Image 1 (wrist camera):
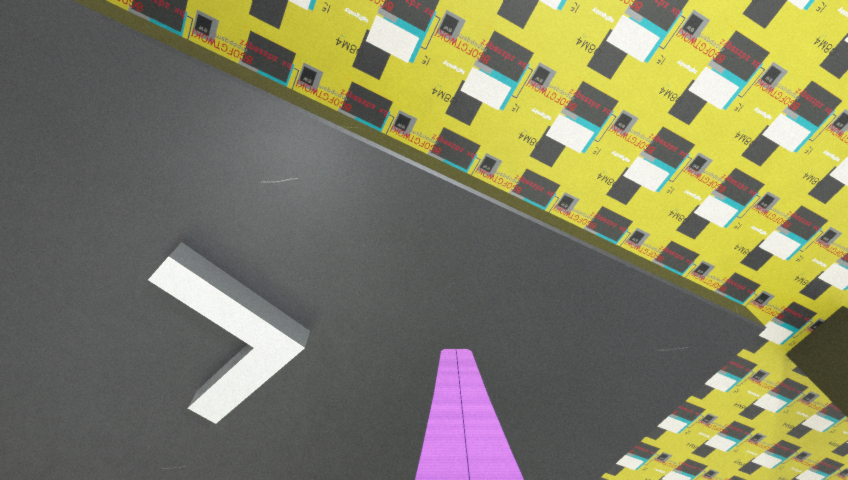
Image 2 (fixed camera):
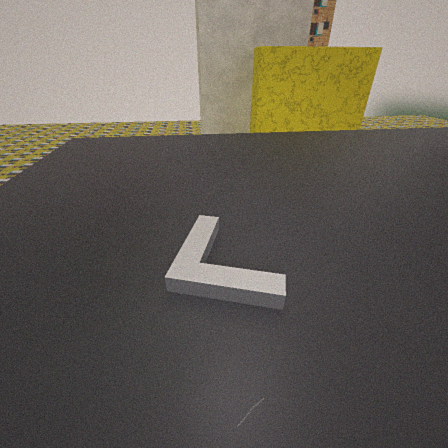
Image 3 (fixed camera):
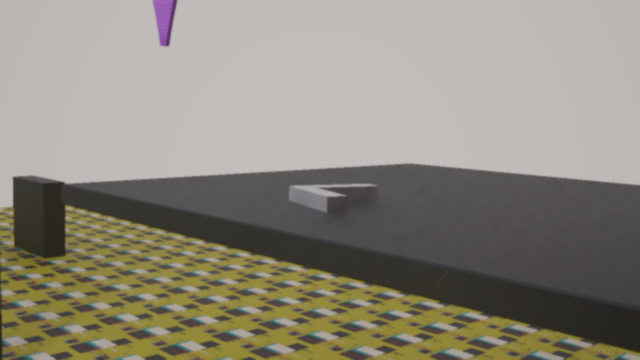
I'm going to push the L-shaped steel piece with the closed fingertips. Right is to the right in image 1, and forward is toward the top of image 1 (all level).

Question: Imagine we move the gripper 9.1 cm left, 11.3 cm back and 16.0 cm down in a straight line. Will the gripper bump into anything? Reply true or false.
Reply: false
